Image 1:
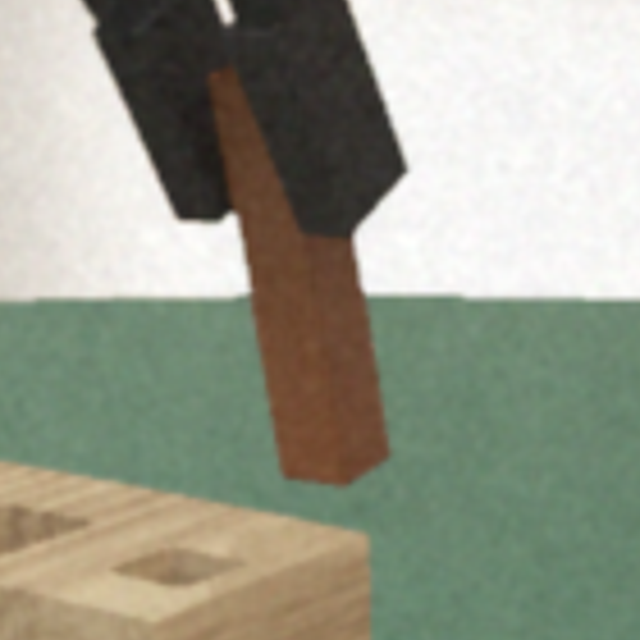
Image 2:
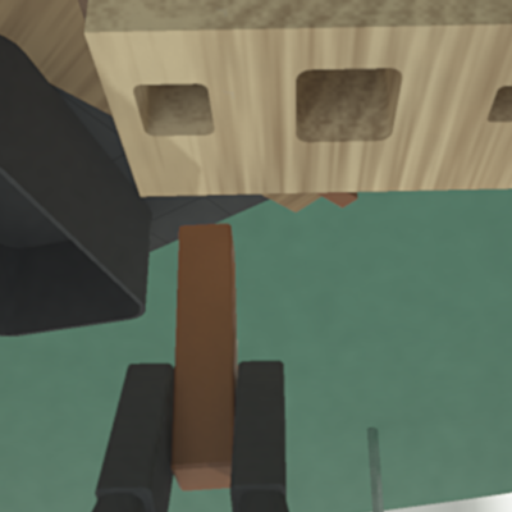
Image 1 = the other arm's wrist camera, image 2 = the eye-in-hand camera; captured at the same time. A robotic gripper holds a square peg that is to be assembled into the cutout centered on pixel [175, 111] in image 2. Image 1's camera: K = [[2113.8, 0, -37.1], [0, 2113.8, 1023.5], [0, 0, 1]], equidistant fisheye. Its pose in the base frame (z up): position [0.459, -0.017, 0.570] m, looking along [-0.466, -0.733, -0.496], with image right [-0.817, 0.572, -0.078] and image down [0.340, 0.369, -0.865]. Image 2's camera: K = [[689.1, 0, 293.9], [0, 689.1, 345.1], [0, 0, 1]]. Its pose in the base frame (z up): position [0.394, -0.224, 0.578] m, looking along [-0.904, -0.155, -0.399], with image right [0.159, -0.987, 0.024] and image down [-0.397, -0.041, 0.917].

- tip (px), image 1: [336, 469]
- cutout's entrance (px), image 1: [177, 567]
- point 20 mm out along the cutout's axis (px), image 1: [170, 417]
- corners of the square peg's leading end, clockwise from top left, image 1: [285, 478], [328, 452], [387, 460], [345, 487]
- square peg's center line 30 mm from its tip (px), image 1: [303, 269]
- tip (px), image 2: [207, 240]
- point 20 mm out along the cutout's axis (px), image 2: [170, 200]
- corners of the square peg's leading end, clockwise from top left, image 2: [181, 225], [228, 223], [232, 253], [188, 255]
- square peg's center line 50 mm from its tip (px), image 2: [207, 434]
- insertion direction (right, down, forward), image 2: [-0.02, -0.92, 0.40]
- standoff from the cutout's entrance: 4.5 mm
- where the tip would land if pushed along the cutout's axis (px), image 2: [208, 223]
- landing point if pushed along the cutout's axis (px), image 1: [337, 500]

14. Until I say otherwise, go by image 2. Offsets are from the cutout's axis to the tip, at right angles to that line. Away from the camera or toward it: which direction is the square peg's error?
Away from the camera.

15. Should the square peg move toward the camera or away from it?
toward

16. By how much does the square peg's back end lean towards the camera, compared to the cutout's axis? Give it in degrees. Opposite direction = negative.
10

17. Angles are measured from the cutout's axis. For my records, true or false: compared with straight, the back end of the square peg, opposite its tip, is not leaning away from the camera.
True

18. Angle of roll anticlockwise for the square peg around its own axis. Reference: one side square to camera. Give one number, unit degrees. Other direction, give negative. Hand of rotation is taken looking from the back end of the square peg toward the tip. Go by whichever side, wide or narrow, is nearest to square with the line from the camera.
7

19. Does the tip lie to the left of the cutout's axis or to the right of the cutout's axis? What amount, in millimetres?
right, 7.7 mm

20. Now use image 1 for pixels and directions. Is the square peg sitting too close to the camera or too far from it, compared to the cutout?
Too far
